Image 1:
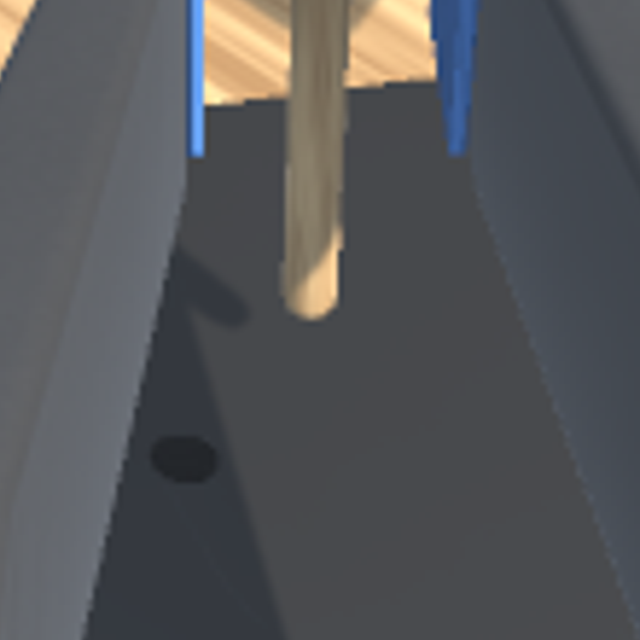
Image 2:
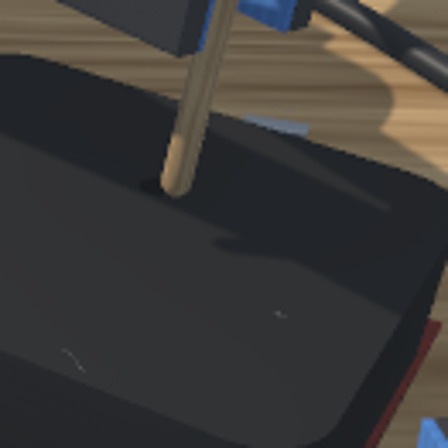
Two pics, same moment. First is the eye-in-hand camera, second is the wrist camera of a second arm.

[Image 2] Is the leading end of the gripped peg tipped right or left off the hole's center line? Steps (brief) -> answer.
Leading end at [173, 194]
20 mm back along its center line: [207, 59]
If it were straight, that would be at [195, 62]
The difference has a component of 10.8 px right
At about 7.72 px/mm, that's 10.8 / 7.72 = 1.4 mm
Its rear end leans asin(1.4 / 20) = 4° that way, so its leading end points left
Answer: Left

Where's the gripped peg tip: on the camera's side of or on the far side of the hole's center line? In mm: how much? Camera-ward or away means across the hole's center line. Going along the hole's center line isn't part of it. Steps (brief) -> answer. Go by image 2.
Image 2: leading end at [173, 194], hole at [156, 186]
Image 1: leading end at [309, 311], hole at [185, 457]
Let g be the gap along the axis, d the offset away from image 2's camera, and s the offset to the right in image 2
s ≈ 2.5 mm
In image 2 it looks -0.8 mm out along the axis: 0.86 g + 0.51 d = -0.8
In image 1 it looks 12.5 mm out along the axis: 0.7 g - 0.5 d + 0.51 s = 12.5
Solving: g = 6.8 mm, d = -13.0 mm
Answer: Camera's side, 13.0 mm

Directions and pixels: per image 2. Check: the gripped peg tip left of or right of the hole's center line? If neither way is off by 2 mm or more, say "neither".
Right

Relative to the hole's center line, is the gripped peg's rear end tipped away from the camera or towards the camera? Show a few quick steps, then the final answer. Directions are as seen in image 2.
If it were straight, the gripped peg would be seen about 59° from end-on
It's seen about 64° from end-on
Its rear end leans 64 - 59 = 5° away from the camera, so its leading end points towards the camera
Answer: Away
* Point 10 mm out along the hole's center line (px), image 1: [200, 362]
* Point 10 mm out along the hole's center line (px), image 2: [166, 126]
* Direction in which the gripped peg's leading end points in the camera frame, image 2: [-0.14, 0.81, 0.58]
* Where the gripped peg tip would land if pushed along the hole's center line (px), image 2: [166, 235]
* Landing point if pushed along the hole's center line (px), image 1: [296, 374]

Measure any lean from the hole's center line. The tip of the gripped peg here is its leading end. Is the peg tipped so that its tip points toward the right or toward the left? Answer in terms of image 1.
Its tip points toward the right.

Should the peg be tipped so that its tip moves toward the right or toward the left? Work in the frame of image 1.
Its tip should move toward the left.
